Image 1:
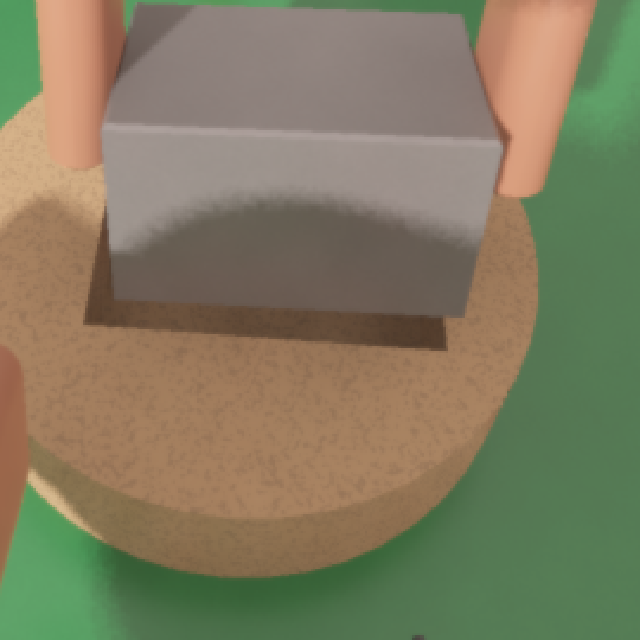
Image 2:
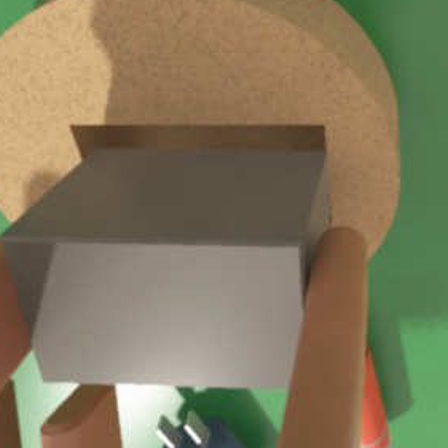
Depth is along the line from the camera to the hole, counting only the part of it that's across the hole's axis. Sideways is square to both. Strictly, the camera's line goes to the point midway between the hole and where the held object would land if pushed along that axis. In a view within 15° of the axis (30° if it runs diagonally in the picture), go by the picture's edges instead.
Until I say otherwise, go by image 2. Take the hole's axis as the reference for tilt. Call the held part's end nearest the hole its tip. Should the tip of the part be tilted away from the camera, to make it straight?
No
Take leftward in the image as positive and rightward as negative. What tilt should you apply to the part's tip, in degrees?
6°
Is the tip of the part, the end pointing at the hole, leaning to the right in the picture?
Yes
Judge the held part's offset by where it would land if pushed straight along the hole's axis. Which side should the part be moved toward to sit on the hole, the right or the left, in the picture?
left
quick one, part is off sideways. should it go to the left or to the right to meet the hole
to the left
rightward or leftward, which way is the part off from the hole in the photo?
rightward
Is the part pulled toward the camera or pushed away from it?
pushed
